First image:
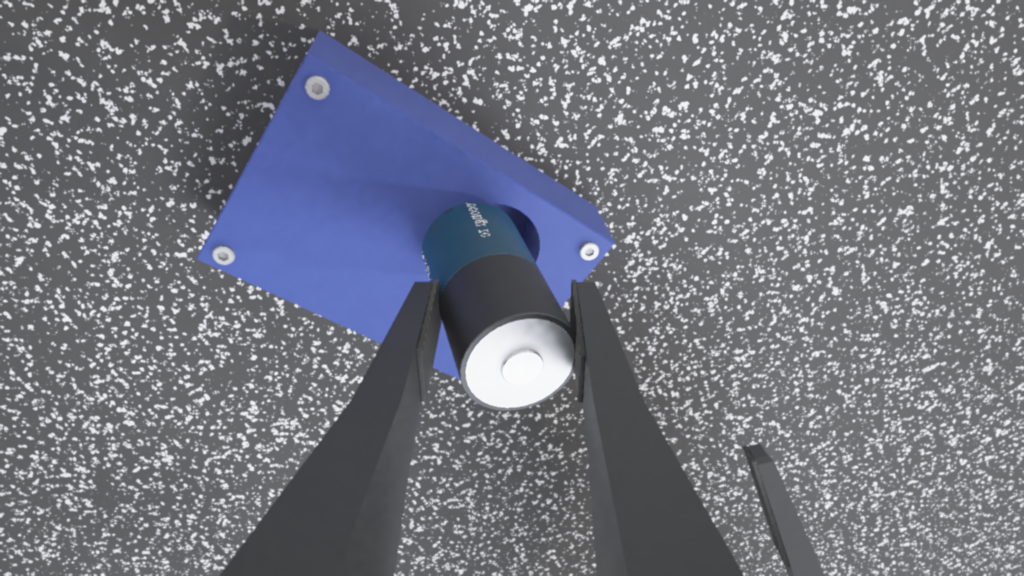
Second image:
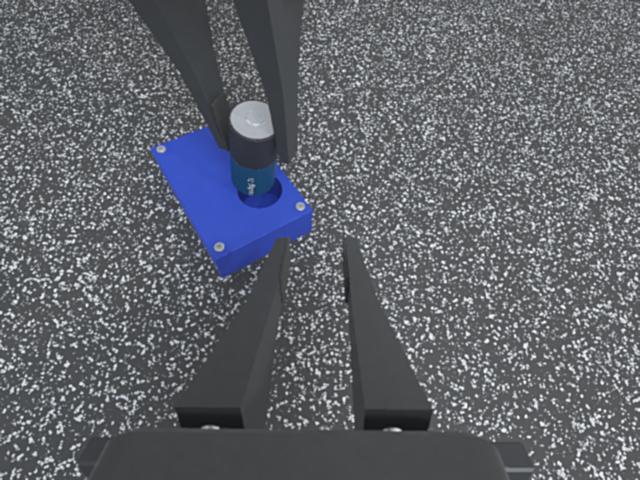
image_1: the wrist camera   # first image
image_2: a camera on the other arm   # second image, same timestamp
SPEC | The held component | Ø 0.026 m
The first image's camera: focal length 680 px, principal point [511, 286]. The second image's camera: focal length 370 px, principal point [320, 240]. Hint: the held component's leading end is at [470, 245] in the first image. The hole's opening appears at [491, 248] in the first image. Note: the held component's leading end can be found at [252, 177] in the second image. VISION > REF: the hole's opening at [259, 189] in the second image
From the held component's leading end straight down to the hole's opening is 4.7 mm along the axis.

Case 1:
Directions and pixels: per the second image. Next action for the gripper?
Tilt the held component's back end 6° left and 6° farther from the camera, pivoting on its tip. Move the held component 3.1 mm right and 6.4 mm closer to the camera. Then push it straight in.
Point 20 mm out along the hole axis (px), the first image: [498, 287]
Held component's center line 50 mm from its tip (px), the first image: [521, 365]
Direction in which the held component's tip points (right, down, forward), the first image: [-0.26, -0.54, 0.80]
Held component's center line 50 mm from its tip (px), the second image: [255, 119]
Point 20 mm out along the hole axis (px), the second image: [257, 168]
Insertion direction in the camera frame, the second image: [-0.06, 0.49, 0.87]
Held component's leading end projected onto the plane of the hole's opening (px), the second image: [253, 182]
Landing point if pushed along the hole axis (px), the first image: [469, 237]
